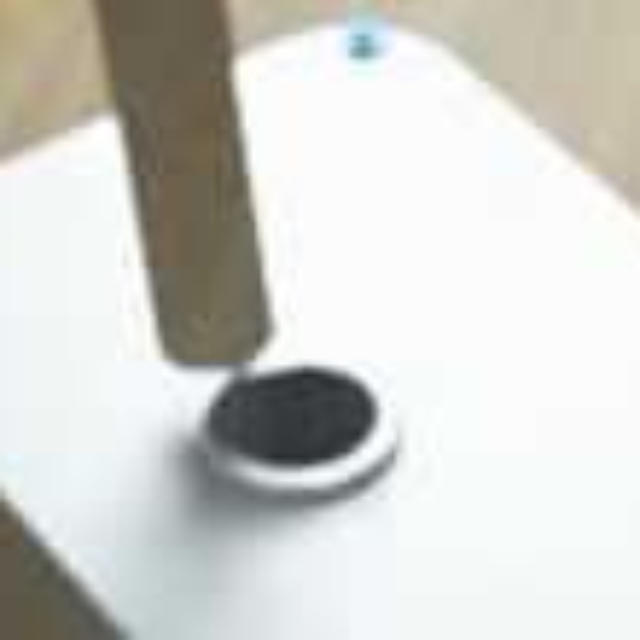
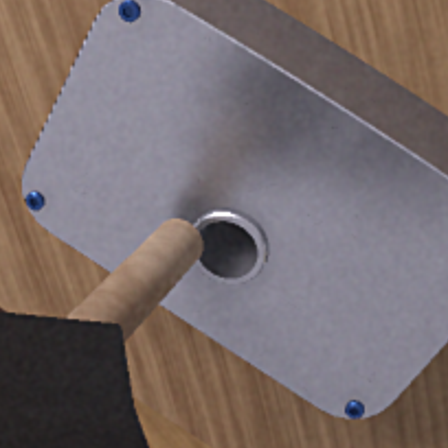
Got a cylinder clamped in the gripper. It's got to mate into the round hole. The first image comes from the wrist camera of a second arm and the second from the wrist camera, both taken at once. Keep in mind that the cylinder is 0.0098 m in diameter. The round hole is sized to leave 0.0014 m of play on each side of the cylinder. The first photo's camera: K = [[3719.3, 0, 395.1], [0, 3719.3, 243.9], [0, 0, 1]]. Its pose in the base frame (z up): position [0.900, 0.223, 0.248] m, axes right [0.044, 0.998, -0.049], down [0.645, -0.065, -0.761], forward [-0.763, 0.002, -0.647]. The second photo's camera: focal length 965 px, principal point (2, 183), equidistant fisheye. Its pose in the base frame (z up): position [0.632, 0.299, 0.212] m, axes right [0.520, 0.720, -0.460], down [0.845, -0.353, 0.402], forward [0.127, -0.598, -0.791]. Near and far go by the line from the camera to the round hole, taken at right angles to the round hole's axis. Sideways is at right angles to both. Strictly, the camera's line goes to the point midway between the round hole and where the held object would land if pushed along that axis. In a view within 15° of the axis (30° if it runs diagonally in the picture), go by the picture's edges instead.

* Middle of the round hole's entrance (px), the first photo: (301, 416)
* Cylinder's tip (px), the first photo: (216, 337)
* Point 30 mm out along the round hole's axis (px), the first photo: (274, 112)
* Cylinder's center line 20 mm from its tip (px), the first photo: (181, 127)
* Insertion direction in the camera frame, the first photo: [0.05, 0.76, 0.65]
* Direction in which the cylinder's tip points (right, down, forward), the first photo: [0.10, 0.80, 0.59]
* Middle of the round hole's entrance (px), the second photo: (226, 250)
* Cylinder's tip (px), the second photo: (179, 242)
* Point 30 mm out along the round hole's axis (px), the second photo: (177, 331)
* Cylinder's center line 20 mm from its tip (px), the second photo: (135, 288)
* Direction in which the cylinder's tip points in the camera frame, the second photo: [0.53, -0.36, 0.77]
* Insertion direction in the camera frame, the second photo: [0.46, -0.40, 0.79]
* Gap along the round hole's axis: 3.3 mm
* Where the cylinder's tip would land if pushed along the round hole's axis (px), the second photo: (184, 234)
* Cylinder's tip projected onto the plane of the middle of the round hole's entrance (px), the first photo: (219, 368)
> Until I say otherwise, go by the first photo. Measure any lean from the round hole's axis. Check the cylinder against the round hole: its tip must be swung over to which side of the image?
Left
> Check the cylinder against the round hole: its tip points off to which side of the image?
Right
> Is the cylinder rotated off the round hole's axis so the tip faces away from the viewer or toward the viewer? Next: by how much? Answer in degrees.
4 degrees toward
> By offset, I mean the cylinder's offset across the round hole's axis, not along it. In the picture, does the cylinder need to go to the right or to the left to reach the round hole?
It needs to go to the right.
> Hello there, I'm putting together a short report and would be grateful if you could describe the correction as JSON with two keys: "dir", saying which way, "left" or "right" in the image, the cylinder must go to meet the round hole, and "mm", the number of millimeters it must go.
{"dir": "right", "mm": 6.0}
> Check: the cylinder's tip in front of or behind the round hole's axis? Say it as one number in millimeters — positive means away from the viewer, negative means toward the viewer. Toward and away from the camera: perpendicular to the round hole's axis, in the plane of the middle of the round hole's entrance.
+6.5
